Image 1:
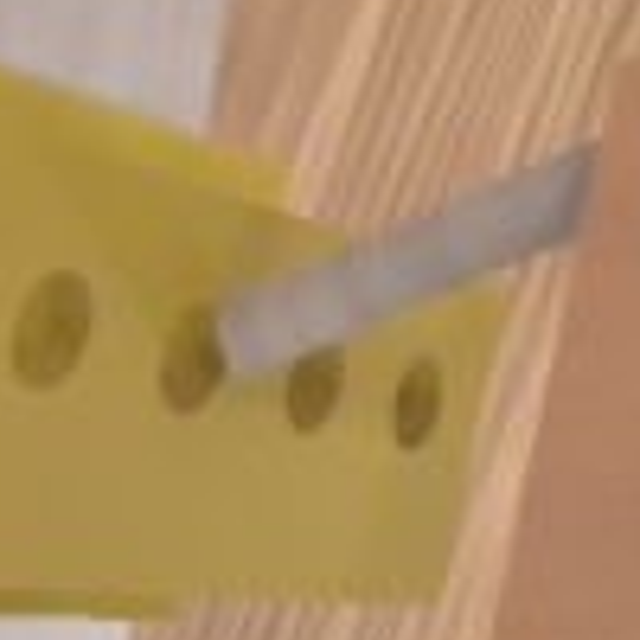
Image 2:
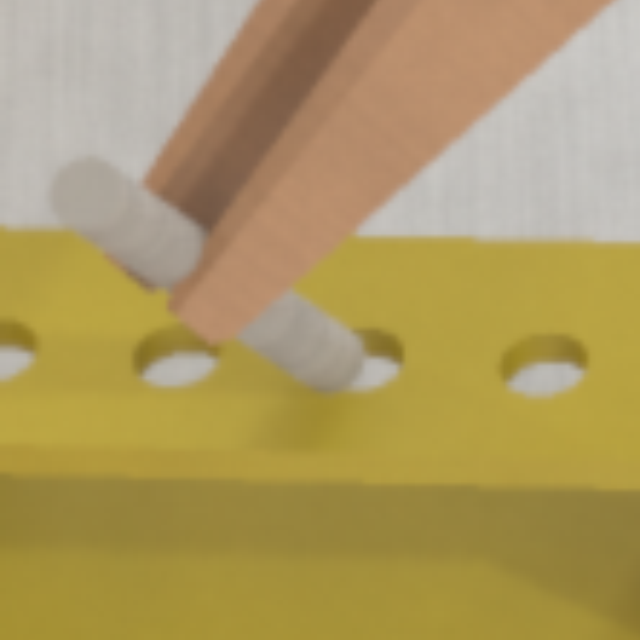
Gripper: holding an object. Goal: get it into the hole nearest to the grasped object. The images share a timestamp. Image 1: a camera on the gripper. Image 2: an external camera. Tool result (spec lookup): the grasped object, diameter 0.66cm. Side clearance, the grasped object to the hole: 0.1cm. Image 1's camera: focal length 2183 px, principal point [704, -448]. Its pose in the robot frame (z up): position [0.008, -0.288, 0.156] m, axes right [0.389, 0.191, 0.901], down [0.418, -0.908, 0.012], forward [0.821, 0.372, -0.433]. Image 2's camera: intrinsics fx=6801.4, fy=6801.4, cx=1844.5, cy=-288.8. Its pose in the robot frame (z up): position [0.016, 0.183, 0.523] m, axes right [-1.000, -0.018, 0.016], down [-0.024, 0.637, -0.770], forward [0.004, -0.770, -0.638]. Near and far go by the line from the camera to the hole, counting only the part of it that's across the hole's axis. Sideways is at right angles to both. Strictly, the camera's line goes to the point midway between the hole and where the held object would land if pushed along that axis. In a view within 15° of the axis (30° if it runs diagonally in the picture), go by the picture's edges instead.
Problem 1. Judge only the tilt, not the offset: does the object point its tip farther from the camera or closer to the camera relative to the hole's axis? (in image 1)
closer

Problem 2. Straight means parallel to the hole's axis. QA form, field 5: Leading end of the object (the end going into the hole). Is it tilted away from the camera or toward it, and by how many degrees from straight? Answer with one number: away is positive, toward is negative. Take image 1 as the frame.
-9°

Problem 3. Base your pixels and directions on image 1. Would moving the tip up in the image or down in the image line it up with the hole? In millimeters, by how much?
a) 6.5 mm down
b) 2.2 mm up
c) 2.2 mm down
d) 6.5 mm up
c

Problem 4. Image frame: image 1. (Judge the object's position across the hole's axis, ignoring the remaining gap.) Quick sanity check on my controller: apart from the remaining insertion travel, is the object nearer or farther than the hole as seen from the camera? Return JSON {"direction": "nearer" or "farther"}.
{"direction": "farther"}

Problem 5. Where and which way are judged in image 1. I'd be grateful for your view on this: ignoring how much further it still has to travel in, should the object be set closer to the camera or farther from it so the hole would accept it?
closer
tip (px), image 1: [236, 337]
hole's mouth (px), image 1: [195, 358]
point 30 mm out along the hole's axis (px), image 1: [516, 427]
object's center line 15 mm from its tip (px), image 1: [402, 266]
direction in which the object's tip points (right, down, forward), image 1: [-0.91, 0.41, 0.06]
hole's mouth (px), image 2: [360, 359]
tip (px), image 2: [332, 360]
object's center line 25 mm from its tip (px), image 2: [243, 299]
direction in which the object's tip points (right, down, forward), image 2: [0.13, 0.32, 0.94]
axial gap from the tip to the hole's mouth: 1.9 mm
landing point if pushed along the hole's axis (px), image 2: [335, 374]
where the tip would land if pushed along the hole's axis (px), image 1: [217, 333]
